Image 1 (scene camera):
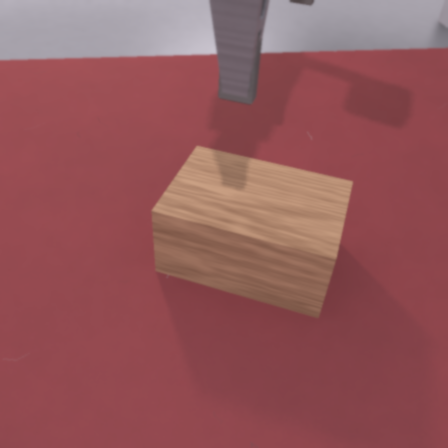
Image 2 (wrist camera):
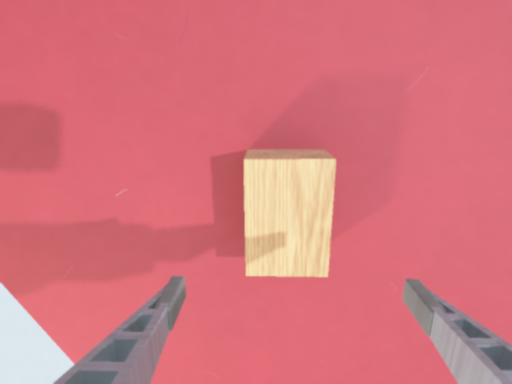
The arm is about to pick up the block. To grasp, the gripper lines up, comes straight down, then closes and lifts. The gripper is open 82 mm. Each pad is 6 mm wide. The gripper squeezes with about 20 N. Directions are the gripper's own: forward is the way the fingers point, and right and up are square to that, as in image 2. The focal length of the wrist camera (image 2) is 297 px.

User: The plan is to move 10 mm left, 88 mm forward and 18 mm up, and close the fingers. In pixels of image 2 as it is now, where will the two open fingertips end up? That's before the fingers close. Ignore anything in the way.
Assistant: (203, 183) and (330, 183)

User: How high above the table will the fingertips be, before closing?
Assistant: 11 mm

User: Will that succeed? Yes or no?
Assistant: Yes

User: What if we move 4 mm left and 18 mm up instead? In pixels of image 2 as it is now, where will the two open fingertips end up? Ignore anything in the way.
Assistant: (171, 243) and (399, 245)

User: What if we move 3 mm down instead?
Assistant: (186, 292) and (402, 295)
